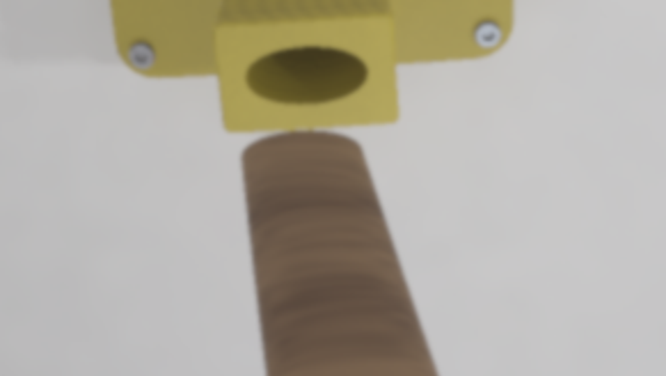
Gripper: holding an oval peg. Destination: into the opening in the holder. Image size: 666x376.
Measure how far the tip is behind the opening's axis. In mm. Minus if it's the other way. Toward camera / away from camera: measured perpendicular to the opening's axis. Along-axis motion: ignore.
2

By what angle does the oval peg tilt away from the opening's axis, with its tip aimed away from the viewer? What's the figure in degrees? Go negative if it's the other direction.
1

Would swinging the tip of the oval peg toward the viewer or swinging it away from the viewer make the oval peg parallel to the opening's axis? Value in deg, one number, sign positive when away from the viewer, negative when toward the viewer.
-1

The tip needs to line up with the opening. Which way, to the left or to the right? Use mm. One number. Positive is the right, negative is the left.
0

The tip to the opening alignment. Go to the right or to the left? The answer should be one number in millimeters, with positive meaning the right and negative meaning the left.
0

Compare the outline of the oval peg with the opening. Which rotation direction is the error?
Clockwise

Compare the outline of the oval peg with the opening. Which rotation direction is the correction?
Counterclockwise

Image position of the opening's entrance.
x=306, y=75

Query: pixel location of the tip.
x=301, y=152

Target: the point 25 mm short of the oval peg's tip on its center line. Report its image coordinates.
x=318, y=231

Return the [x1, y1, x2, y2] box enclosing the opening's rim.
[245, 46, 367, 104]

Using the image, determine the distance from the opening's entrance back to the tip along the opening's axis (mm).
26 mm

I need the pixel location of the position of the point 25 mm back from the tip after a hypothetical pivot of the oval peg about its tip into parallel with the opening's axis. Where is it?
x=294, y=234

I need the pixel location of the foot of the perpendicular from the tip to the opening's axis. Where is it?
x=300, y=141

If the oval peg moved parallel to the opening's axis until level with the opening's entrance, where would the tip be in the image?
x=307, y=85
